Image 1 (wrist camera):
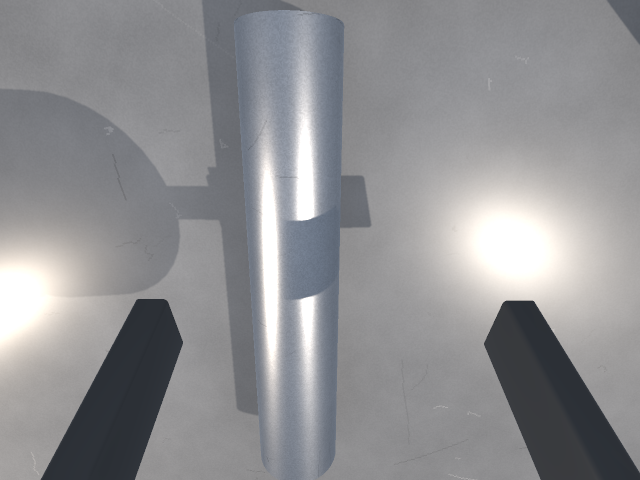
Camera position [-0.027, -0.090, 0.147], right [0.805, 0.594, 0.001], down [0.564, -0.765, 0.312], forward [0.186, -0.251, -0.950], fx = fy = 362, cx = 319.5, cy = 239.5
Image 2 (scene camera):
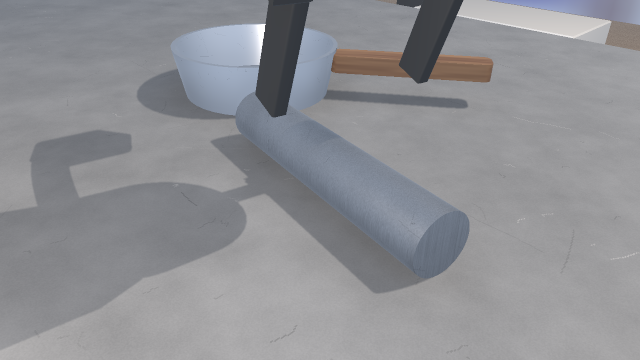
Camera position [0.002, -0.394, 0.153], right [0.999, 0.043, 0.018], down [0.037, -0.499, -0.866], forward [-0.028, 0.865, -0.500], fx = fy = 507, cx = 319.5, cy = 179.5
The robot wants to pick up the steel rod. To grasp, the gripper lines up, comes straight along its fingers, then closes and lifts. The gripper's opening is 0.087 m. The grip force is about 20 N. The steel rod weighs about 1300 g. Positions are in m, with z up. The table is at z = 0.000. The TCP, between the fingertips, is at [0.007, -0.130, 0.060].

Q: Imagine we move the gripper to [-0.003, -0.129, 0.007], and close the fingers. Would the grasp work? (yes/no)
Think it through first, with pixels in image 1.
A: Open fingertips: [203, 239] and [417, 239]
Their height above the table: 0.007 m
Way in: clear.
The fingers overlap it by 0.033 m from their tips.
Width at the pads: 0.034 m
Once gripped, the pads press on it head-on.
Weight: about 1300 g
Center of mass: [294, 277]
The pads can hold that.
Answer: yes

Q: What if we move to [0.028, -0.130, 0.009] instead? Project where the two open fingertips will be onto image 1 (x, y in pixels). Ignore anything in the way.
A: [265, 284] and [473, 285]

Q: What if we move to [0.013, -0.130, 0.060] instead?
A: [193, 333] and [506, 334]
